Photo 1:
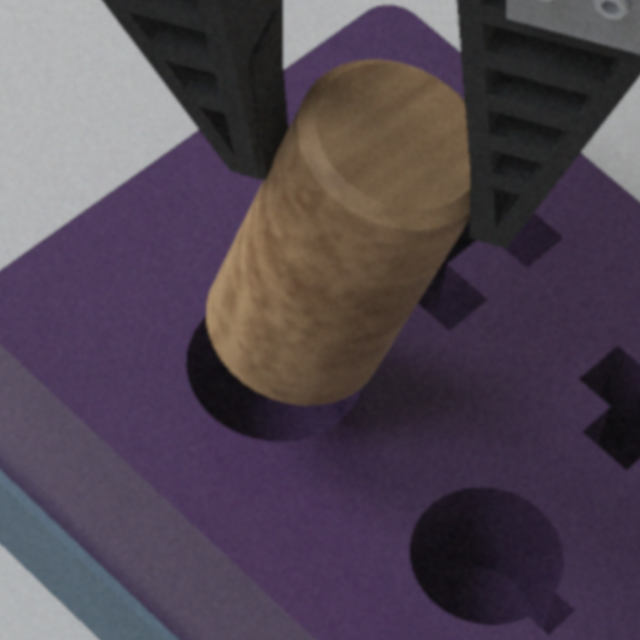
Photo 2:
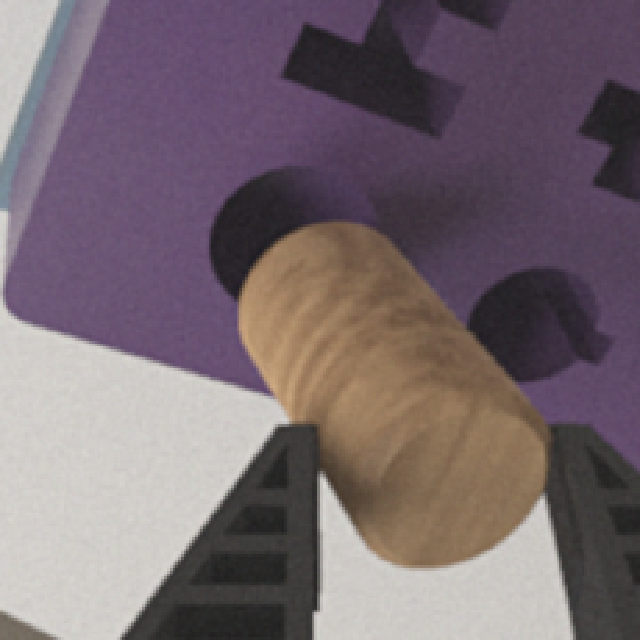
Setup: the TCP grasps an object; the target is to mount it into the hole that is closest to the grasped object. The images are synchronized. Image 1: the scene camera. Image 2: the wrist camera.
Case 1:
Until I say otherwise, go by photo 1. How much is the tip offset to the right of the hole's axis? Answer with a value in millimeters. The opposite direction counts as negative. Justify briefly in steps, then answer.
Tip at (292, 331), hole at (275, 364)
Gap along the axis ≈ 14.2 mm
Pushed straight in, it lands at (285, 380)
Its miss has a component of 11.4 px to the right
Scale that way ≈ 6.38 px/mm
Offset = 11.4 / 6.38 = 1.8 mm
Final answer: +1.8
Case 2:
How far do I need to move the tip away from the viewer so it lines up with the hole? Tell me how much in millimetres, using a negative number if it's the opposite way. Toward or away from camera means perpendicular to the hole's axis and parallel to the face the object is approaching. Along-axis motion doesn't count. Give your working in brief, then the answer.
Photo 1: tip at (292, 331), hole at (275, 364)
Photo 2: tip at (320, 298), hole at (294, 244)
Let g be the gap along the axis, d the offset away from photo 1's camera, and s the offset to the right in photo 1
s ≈ 1.8 mm
In photo 1 it looks 5.4 mm out along the axis: 0.54 g + 0.84 d = 5.4
In photo 2 it looks 9.2 mm out along the axis: 0.49 g - 0.87 d - 0.03 s = 9.2
Solving: g = 14.1 mm, d = -2.7 mm
Final answer: +2.7
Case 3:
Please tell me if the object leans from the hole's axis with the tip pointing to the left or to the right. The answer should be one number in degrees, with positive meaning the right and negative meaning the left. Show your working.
Tip at (292, 331)
50 mm back along its center line: (391, 151)
If it were straight, that would be at (320, 133)
The difference has a component of 72.6 px to the right
At about 7.32 px/mm, that's 72.6 / 7.32 = 9.9 mm
Its rear end leans asin(9.9 / 50) = 11° that way, so its tip points to the left
Final answer: -11
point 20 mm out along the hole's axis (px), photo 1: (285, 294)
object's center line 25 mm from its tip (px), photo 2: (378, 377)
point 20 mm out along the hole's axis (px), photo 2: (310, 307)
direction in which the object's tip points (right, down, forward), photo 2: [-0.32, -0.53, 0.78]
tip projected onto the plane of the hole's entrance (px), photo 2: (308, 255)
